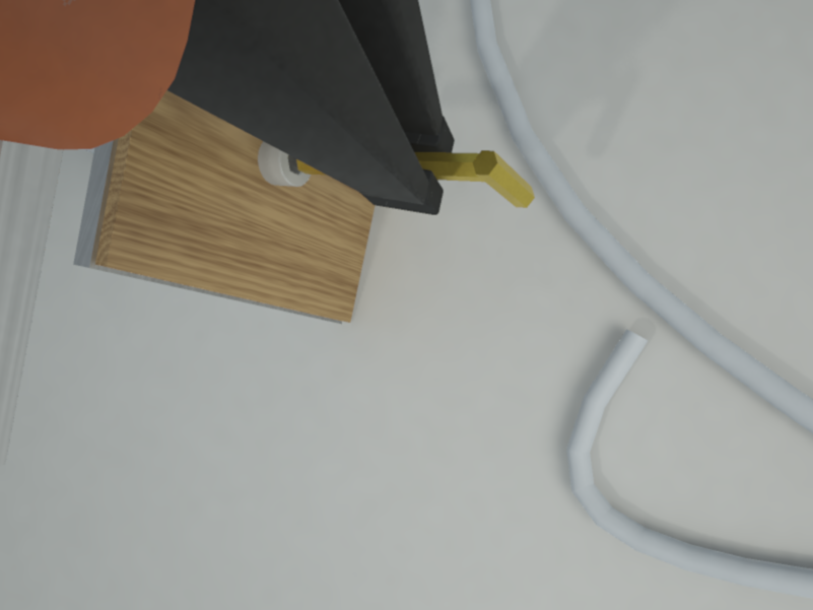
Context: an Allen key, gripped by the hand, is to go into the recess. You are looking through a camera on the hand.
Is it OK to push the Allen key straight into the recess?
Yes. It's lined up and straight, so slide it straight in.
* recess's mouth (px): [297, 161]
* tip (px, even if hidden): [303, 162]
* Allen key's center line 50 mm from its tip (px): [447, 166]
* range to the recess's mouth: 19.1 cm
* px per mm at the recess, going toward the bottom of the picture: 3.6
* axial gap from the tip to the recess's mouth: 2.5 mm
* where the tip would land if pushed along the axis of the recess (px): [297, 162]
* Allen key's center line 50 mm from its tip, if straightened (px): [447, 166]
